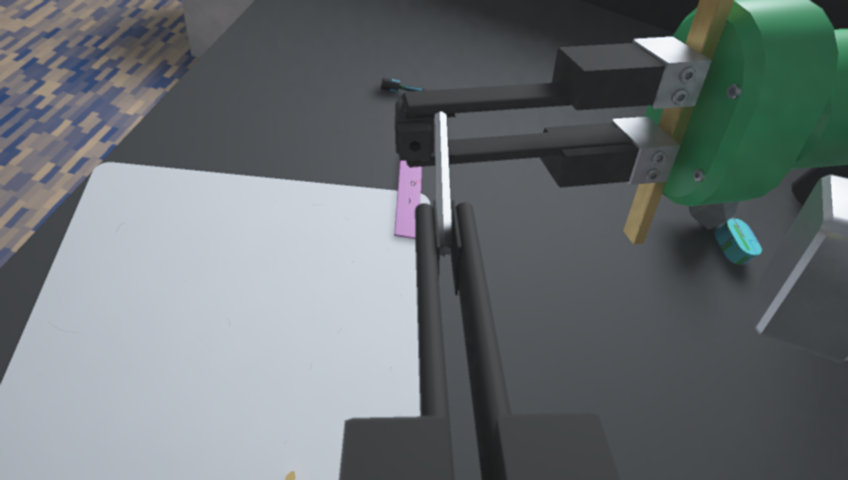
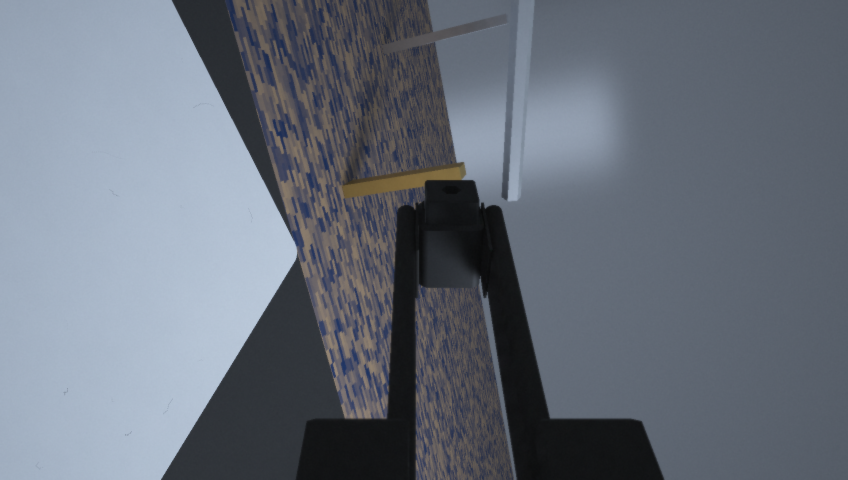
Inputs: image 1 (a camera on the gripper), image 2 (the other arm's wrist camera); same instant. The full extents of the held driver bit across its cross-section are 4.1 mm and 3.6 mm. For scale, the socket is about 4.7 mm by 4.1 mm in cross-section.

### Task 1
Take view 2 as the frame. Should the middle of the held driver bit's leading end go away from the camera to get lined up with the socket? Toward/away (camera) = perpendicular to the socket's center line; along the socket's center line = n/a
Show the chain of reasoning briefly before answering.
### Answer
View 2: tip at (511, 198), socket at (451, 189)
View 1: tip at (440, 117), socket at (415, 146)
Let g be the gap along the axis, d the offset away from view 2's camera, and s the offset to the right in view 2
s ≈ 13.5 mm
In view 2 it looks -1.3 mm out along the axis: 0.9 g + 0.44 d - 0.03 s = -1.3
In view 1 it looks 9.0 mm across the axis (right is positive): -0.99 d + 0.17 s = 9.0
Solving: g = 2.3 mm, d = -6.8 mm
Answer: yes

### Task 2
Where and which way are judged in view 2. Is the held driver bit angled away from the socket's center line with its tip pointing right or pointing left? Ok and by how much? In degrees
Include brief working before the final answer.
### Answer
Tip at (511, 198)
30 mm back along its center line: (519, 52)
If it were straight, that would be at (527, 53)
The difference has a component of 7.7 px left
At about 5.47 px/mm, that's 7.7 / 5.47 = 1.4 mm
Its tail end leans asin(1.4 / 30) = 3° that way, so its tip points right
Answer: 3° right

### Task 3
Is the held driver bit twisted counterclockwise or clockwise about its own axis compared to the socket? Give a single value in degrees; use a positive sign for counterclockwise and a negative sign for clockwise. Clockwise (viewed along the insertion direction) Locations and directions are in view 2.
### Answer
0

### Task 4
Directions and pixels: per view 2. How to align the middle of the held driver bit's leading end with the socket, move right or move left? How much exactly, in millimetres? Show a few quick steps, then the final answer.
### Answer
Tip at (511, 198), socket at (451, 189)
Gap along the axis ≈ 2.3 mm
Pushed straight in, it lands at (509, 207)
Its miss has a component of 59.8 px right
Scale that way ≈ 4.44 px/mm
Offset = 59.8 / 4.44 = 13.5 mm
Answer: 13.5 mm left
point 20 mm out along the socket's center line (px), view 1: (416, 175)
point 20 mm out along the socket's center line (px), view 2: (454, 105)
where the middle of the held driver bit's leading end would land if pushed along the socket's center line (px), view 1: (439, 114)

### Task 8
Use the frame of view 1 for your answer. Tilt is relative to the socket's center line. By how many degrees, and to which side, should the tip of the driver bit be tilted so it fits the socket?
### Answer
3° to the left

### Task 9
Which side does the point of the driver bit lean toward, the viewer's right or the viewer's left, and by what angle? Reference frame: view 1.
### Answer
The viewer's right, 3°
